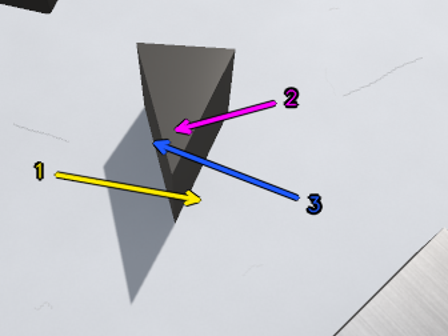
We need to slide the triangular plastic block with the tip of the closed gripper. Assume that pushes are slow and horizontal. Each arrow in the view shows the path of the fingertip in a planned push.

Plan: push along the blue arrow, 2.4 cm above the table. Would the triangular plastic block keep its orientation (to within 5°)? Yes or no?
No
